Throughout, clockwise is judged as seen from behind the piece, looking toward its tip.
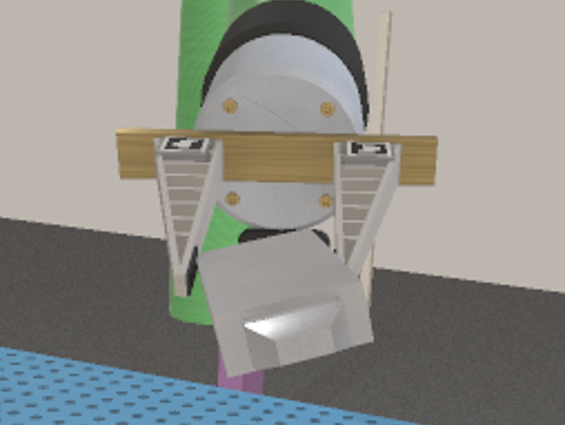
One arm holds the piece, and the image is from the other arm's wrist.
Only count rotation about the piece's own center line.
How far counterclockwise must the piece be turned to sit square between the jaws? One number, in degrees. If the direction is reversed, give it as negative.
13

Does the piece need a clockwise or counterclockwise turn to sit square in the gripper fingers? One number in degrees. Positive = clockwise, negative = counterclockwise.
-13
